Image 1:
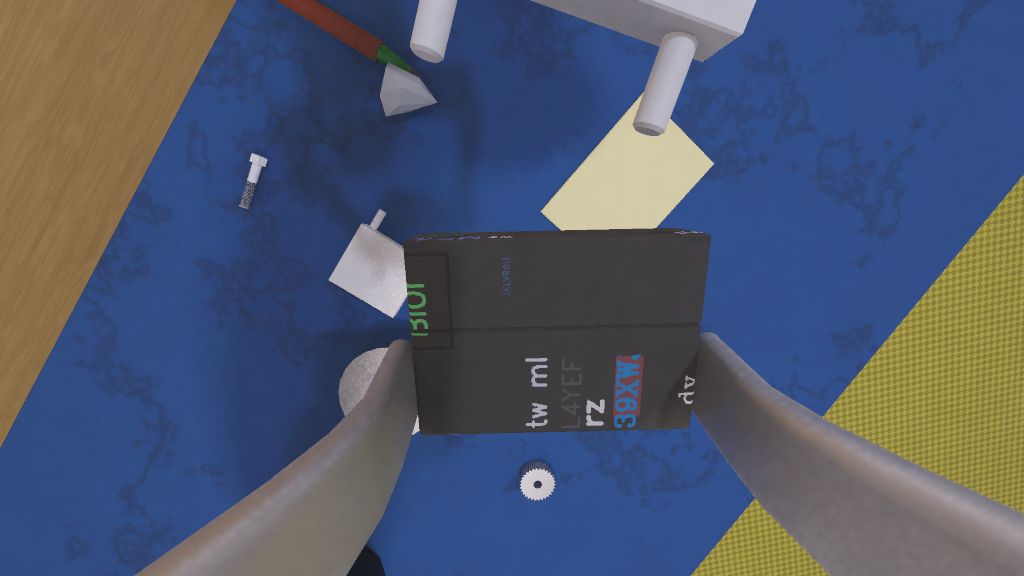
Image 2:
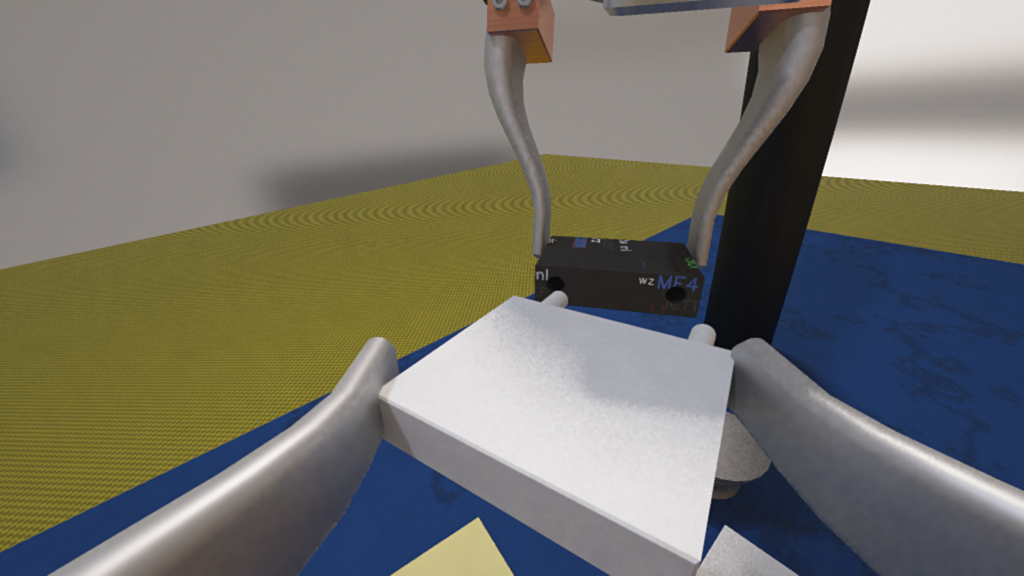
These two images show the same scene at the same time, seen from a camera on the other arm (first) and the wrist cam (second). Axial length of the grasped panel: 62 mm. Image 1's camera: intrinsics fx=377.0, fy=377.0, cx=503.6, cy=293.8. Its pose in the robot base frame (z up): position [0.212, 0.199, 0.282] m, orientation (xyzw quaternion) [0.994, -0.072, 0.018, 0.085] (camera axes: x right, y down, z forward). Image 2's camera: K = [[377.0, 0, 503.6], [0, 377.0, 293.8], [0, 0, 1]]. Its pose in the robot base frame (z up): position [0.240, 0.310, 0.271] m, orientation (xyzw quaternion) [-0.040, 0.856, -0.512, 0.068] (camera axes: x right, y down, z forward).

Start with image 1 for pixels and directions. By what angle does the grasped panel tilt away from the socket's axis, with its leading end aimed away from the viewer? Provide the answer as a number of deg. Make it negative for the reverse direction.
-3
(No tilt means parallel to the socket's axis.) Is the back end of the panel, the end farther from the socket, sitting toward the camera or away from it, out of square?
Away from it
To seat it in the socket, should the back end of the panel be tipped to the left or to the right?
left
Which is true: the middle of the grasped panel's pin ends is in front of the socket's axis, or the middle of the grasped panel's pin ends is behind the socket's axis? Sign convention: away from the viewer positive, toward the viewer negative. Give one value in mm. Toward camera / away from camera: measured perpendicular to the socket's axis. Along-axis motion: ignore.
-3.2
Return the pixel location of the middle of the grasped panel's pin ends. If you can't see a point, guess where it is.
(539, 95)
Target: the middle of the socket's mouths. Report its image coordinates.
(552, 233)
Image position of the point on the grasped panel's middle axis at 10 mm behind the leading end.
(558, 29)
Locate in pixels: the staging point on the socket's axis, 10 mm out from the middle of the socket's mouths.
(552, 178)
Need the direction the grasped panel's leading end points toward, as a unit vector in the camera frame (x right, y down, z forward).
[-0.29, 0.93, 0.22]
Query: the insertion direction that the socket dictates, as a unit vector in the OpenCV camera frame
[0.02, 0.97, 0.25]
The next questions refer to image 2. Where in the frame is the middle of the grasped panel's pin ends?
(625, 314)
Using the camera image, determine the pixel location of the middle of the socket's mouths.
(613, 290)
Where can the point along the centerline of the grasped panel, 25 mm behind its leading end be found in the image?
(591, 359)
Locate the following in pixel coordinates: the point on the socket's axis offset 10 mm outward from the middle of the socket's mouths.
(613, 302)
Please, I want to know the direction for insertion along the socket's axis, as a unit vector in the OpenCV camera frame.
[0.26, -0.39, 0.88]
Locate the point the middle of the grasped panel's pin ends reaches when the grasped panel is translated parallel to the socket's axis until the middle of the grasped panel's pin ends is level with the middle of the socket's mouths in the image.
(623, 282)
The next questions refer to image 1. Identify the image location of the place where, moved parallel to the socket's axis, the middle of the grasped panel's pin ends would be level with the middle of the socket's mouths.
(538, 235)
